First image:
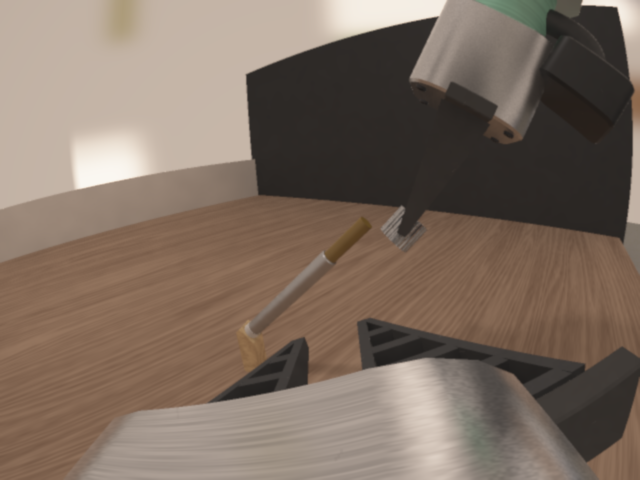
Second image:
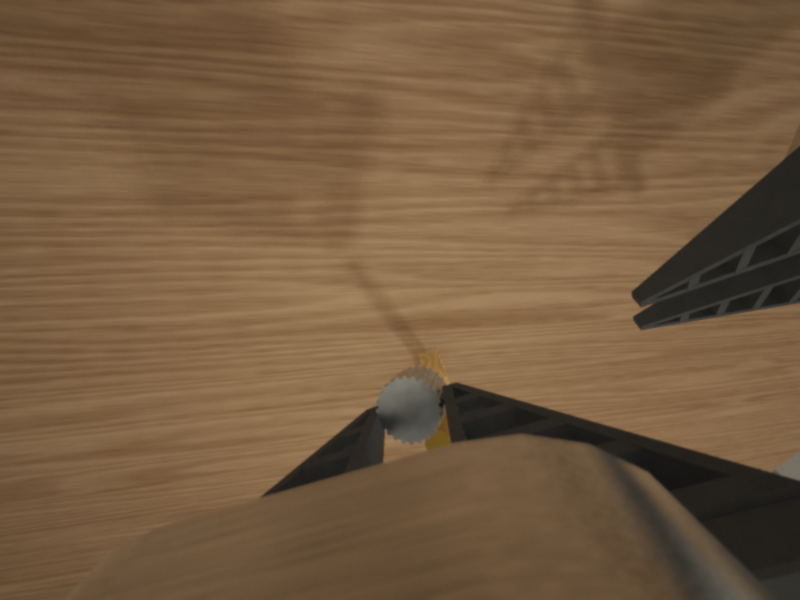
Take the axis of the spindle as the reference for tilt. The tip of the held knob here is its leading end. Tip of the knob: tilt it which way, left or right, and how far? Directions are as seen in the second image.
7° to the left
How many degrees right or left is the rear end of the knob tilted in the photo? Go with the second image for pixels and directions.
7° left.
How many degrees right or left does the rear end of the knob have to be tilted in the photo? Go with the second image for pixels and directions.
7° right.
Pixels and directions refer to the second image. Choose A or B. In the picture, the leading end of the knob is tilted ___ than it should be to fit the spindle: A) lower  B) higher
B
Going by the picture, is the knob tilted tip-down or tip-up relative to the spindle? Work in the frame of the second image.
tip-up
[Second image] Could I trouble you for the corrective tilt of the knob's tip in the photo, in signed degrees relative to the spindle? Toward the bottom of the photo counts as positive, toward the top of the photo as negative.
+6°
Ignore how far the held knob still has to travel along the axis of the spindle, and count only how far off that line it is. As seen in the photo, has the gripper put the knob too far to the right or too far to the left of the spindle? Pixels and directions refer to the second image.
It has put it too far to the left.
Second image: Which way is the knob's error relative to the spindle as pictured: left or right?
Left
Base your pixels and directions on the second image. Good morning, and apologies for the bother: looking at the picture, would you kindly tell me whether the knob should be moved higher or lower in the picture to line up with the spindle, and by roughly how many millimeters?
Lower, by 16 mm
